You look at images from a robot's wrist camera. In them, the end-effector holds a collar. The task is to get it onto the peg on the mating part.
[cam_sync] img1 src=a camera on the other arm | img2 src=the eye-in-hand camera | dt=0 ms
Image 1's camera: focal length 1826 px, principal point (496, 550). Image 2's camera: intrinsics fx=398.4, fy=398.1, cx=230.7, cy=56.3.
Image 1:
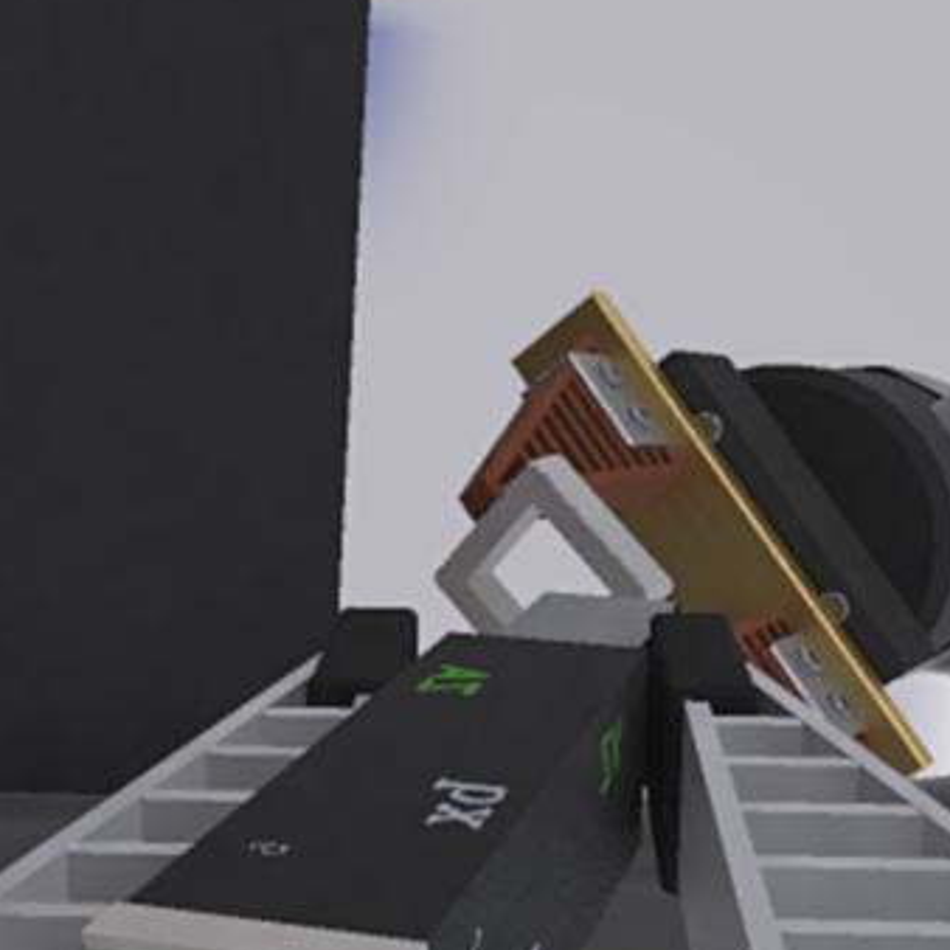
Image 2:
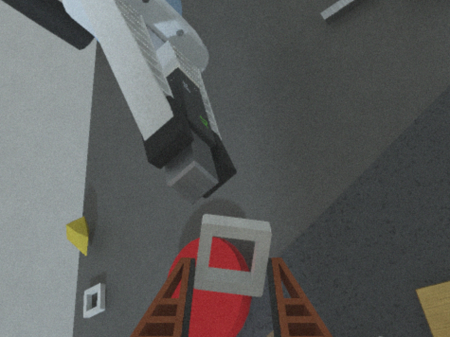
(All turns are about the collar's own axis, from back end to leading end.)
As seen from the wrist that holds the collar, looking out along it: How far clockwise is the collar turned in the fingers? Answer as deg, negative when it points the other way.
8
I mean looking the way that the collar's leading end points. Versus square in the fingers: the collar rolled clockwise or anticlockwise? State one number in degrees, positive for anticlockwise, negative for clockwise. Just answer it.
-8
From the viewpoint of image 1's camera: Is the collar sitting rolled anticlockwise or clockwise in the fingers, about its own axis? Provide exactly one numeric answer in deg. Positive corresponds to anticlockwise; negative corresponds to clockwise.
8
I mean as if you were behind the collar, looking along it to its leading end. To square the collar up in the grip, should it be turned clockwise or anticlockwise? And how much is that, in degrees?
anticlockwise, 8°
